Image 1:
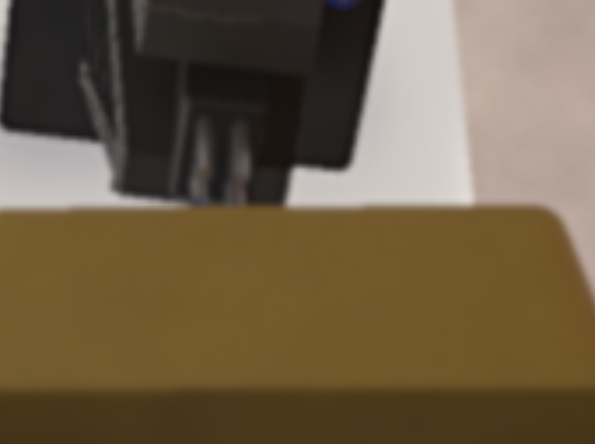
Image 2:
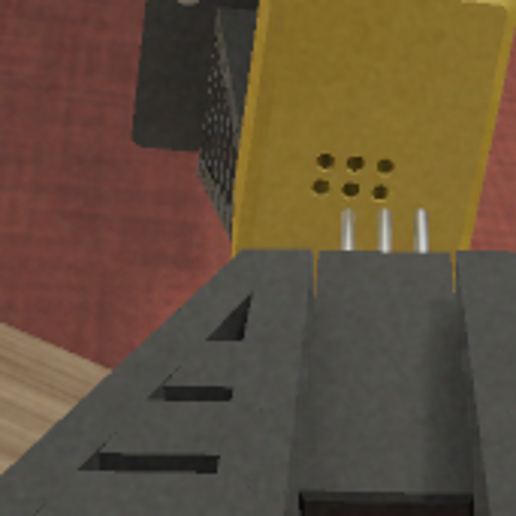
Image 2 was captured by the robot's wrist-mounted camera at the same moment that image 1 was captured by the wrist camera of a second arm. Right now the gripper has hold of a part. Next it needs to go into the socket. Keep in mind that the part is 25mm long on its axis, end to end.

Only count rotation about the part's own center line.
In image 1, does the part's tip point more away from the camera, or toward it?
toward
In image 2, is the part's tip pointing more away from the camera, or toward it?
away
